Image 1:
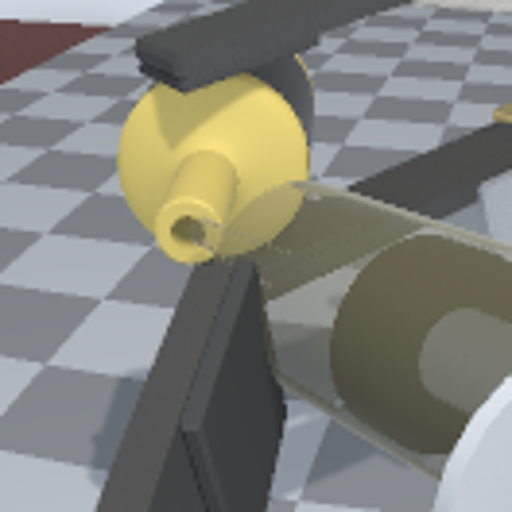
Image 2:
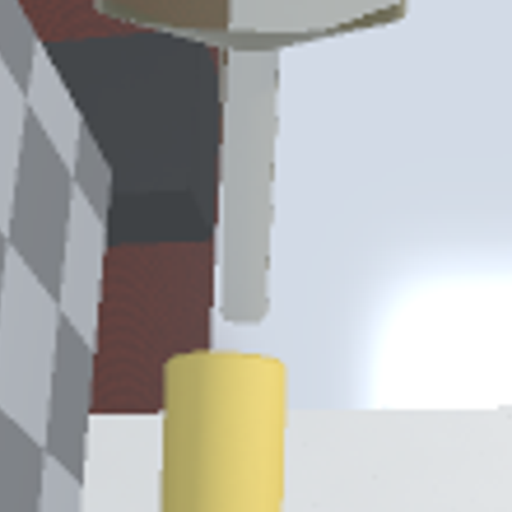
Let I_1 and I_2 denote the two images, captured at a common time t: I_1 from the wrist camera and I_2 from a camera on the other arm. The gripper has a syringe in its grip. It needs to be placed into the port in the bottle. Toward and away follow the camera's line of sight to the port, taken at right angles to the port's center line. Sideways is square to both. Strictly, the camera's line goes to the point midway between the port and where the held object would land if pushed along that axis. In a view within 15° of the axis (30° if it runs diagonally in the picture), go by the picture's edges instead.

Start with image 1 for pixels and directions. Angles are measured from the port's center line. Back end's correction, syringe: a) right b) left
b

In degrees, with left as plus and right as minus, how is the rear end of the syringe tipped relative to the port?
-29°

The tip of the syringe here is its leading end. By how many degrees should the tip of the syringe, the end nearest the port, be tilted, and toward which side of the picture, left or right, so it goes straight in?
29° to the right

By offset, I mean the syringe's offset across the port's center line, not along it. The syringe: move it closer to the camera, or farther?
Farther

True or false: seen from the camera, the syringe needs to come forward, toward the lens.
False

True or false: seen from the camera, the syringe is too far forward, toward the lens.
True

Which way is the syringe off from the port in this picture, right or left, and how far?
Right, 1.5 mm

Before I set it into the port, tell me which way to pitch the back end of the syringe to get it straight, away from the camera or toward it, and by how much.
Away from the camera by 19°

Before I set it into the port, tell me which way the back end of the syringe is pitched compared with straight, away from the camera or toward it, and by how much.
Toward the camera by 19°

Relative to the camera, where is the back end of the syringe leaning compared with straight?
Toward the camera
